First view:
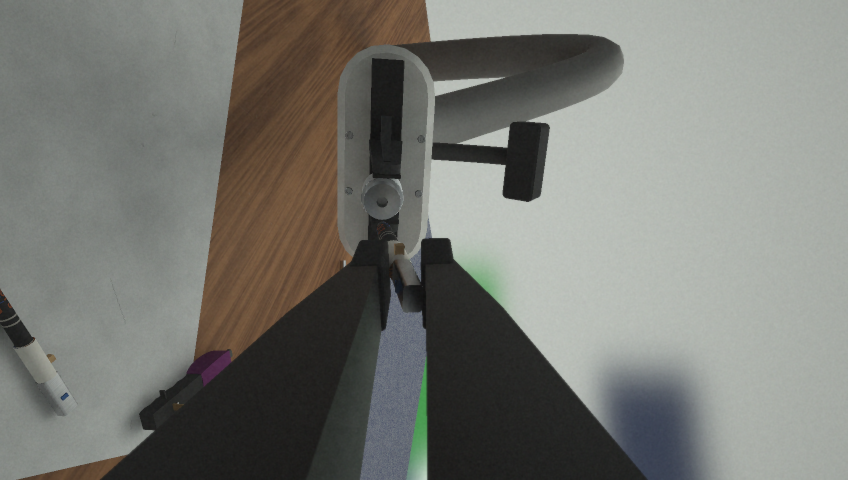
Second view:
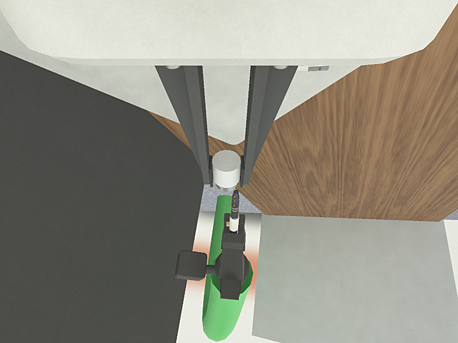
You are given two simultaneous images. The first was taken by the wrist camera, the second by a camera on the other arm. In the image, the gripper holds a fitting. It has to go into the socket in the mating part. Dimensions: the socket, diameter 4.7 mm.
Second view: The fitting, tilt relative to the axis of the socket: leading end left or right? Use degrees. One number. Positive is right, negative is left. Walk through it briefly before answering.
Leading end at [236, 191]
50 mm back along its center line: [233, 226]
If it were straight, that would be at [234, 221]
The difference has a component of 0.5 px left
At about 1.11 px/mm, that's 0.5 / 1.11 = 0.5 mm
Its tail end leans asin(0.5 / 50) = 1° that way, so its leading end points right
Answer: 1
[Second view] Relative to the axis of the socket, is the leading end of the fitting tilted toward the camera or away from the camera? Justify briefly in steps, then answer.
Leading end at [236, 191]
50 mm back along its center line: [233, 226]
If it were straight, that would be at [234, 221]
The difference has a component of 5.6 px toward the camera
At about 1.02 px/mm, that's 5.6 / 1.02 = 5.5 mm
Its tail end leans asin(5.5 / 50) = 6° that way, so its leading end points away from the camera
Answer: away
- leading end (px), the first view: [382, 226]
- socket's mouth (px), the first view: [382, 202]
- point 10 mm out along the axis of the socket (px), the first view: [382, 207]
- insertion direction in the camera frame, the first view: [-0.09, -0.31, 0.94]
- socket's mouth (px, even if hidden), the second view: [226, 182]
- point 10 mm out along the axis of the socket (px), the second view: [226, 190]
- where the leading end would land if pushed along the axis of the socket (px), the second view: [236, 182]
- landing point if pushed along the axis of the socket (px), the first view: [382, 218]
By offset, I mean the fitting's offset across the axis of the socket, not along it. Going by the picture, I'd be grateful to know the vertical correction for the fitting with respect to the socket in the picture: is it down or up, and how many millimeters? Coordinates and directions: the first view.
Up, 7.2 mm
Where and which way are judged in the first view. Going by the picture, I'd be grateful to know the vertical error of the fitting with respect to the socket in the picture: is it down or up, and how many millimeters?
Down, 7.2 mm
